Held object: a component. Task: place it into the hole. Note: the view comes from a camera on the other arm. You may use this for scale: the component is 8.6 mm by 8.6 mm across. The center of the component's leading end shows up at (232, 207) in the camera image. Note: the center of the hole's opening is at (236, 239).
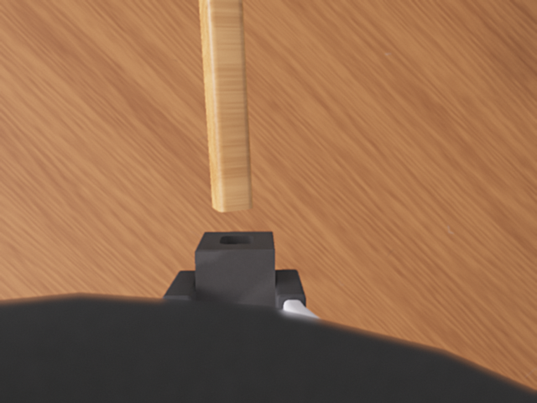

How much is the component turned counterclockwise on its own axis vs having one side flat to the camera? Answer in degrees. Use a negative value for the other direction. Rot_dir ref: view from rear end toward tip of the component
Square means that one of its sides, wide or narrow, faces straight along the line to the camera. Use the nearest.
16

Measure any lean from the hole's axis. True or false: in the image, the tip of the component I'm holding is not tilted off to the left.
True

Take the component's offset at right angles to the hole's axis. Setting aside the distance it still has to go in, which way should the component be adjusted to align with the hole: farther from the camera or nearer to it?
Farther

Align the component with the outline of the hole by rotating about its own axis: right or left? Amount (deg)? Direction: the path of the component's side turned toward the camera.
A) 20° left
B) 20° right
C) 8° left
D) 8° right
A
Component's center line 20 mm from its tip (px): (227, 124)
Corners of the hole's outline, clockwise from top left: (221, 235), (253, 235), (253, 243), (218, 244)
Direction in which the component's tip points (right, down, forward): [0.04, 0.98, 0.19]
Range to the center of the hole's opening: 12.8 cm
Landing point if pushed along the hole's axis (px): (233, 252)
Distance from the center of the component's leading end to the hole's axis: 13 mm
